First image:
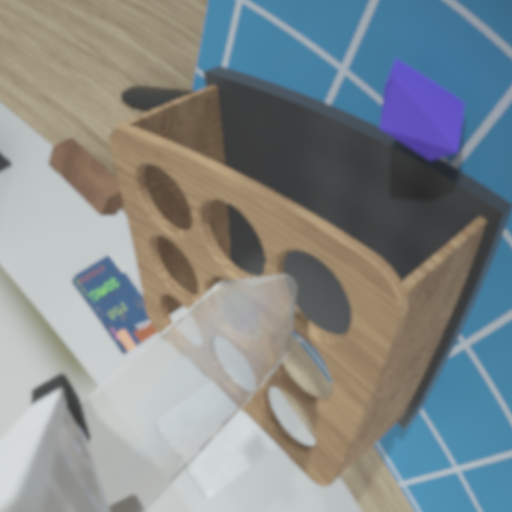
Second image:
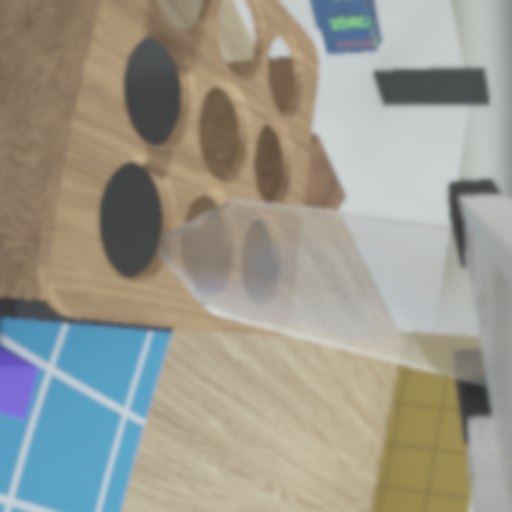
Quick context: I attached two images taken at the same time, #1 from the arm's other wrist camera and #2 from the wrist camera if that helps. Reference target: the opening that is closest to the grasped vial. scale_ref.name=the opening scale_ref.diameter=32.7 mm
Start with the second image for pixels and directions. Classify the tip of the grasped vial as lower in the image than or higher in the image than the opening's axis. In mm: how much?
lower, 7.3 mm
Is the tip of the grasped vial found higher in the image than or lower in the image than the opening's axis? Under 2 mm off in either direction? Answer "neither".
lower
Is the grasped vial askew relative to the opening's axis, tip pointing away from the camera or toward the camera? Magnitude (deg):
away, 15 degrees
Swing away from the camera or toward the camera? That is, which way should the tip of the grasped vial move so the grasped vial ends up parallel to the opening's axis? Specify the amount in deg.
toward, 15 degrees
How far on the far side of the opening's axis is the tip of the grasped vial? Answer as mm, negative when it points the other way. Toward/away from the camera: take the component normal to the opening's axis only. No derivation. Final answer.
+3.6
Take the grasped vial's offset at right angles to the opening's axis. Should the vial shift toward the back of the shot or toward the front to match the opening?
Toward the front
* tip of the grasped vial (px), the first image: (287, 284)
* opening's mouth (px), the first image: (310, 297)
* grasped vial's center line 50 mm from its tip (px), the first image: (200, 371)
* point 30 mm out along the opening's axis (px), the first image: (248, 341)
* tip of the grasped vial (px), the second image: (168, 246)
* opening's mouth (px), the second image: (140, 219)
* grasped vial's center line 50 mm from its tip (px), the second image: (310, 273)
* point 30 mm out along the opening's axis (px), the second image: (233, 219)
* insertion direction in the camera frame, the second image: [-0.96, -0.07, 0.28]
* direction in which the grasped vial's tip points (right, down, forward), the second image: [-0.85, -0.19, 0.49]
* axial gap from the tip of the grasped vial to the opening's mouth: 7.2 mm
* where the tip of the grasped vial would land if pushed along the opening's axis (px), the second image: (148, 246)
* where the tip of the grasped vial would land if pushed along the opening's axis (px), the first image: (301, 274)
